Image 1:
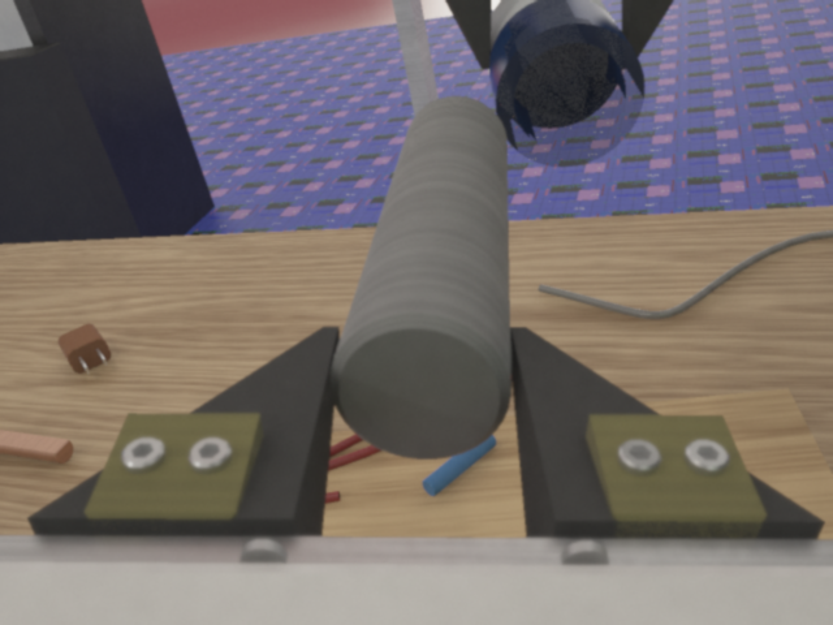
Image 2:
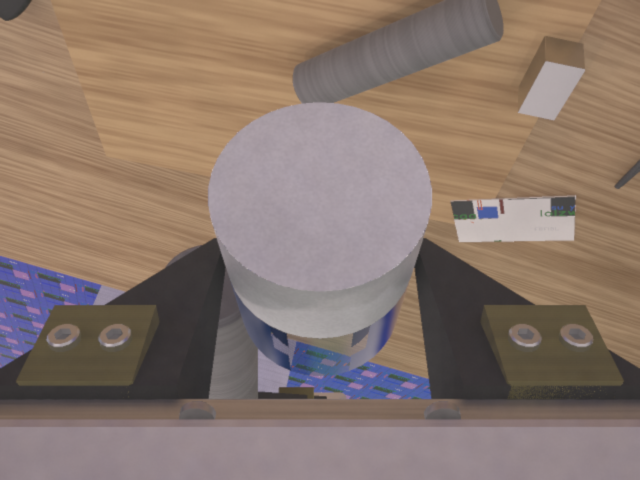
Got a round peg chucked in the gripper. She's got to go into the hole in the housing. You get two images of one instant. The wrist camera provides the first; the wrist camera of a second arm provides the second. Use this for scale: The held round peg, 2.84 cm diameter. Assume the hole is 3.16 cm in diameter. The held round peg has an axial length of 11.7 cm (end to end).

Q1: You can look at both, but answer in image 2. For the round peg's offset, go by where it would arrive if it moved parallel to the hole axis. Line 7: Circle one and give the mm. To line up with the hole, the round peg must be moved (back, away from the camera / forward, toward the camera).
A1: Forward, toward the camera, 16.5 mm
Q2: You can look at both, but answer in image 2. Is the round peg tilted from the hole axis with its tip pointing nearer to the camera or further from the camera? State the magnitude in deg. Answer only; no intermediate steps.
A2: Further, 4°
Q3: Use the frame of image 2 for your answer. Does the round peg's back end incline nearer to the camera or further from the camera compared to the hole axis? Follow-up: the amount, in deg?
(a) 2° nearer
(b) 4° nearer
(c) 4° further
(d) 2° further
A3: b
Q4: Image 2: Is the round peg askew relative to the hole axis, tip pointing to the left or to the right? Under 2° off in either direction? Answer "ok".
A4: Right
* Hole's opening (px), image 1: (569, 99)
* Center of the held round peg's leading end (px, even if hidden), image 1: (456, 144)
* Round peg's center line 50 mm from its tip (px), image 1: (445, 218)
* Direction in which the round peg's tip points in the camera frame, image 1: [0.09, -0.52, 0.85]
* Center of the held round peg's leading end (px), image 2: (207, 282)
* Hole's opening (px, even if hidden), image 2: (319, 297)
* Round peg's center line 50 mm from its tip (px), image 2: (217, 351)
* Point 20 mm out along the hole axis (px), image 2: (319, 324)
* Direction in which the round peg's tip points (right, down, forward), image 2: [0.08, -0.55, -0.83]
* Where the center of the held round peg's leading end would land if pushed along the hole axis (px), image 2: (201, 266)
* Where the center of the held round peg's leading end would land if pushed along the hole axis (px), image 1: (455, 129)
